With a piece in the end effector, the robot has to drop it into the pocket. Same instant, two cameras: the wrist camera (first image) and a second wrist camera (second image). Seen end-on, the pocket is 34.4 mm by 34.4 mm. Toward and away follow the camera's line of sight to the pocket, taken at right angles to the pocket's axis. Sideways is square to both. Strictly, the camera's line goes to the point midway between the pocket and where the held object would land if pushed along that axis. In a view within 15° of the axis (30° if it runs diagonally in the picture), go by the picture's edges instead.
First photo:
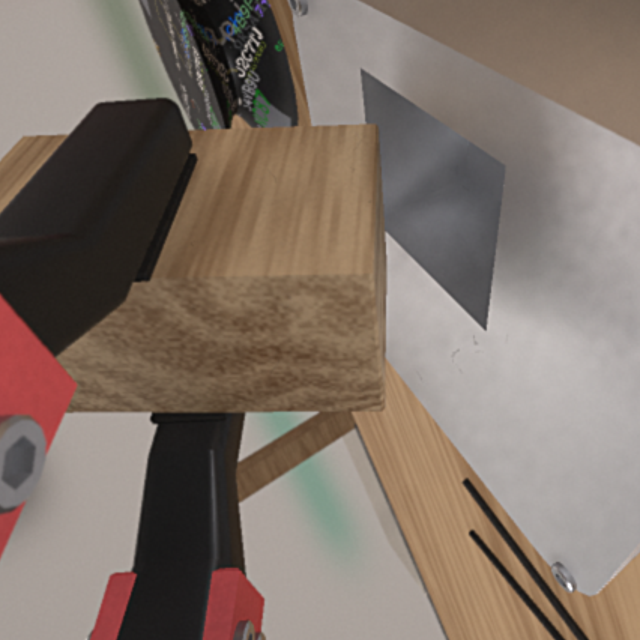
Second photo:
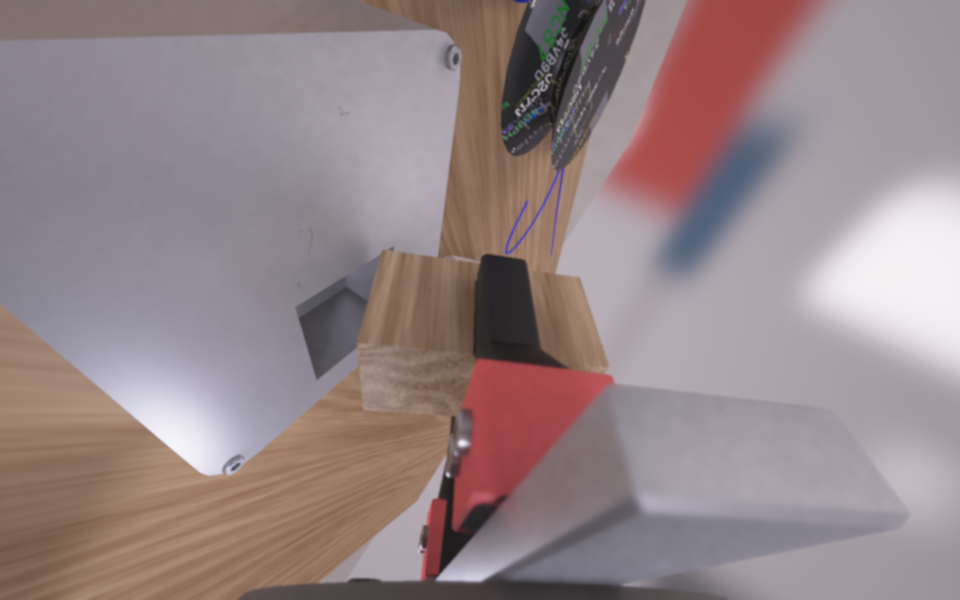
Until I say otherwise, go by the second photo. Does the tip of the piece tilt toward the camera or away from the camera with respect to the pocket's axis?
toward
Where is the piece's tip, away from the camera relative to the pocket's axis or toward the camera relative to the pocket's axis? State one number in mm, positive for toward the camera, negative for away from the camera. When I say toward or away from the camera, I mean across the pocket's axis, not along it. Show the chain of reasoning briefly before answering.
The second photo: tip at (372, 329), pocket at (355, 313)
The first photo: tip at (381, 266), pocket at (423, 200)
Let g be the gap along the axis, d the offset away from the second photo's camera, and s the offset downward in the second photo
s ≈ 1.0 mm
In the second photo it looks 6.4 mm out along the axis: 0.86 g + 0.51 d = 6.4
In the first photo it looks 6.5 mm across the axis (down is positive): -0.95 d + 0.31 s = 6.5
Solving: g = 11.3 mm, d = -6.5 mm
So: 6.5
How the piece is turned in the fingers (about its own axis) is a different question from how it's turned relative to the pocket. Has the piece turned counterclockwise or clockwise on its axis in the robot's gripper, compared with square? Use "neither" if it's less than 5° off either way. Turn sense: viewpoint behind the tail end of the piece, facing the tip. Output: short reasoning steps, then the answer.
Across its tip, its midline runs from (359, 379) to (381, 290)
Square in the fingers, that would run from (359, 379) to (381, 290)
So it's rolled about 0°
So: neither
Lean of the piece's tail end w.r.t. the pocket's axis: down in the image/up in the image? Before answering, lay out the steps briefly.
Tip at (372, 329)
50 mm back along its center line: (539, 347)
If it were straight, that would be at (523, 435)
The difference has a component of 88.1 px up in the image
At about 3.62 px/mm, that's 88.1 / 3.62 = 24.3 mm
Its tail end leans asin(24.3 / 50) = 29° that way, so its tip points down in the image
So: up
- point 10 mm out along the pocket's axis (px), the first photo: (373, 225)
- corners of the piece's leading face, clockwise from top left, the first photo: (378, 127), (386, 261), (384, 407), (373, 273)
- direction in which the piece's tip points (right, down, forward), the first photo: [1.00, -0.02, -0.06]
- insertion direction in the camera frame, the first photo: [0.84, -0.41, 0.36]
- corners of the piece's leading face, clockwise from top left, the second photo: (381, 251), (381, 322), (362, 408), (356, 342)
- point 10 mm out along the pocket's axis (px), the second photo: (379, 330)
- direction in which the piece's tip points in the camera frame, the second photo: [-0.98, -0.12, -0.16]
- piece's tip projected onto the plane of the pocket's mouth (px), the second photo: (343, 309)
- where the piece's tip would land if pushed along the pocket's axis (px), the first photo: (438, 236)
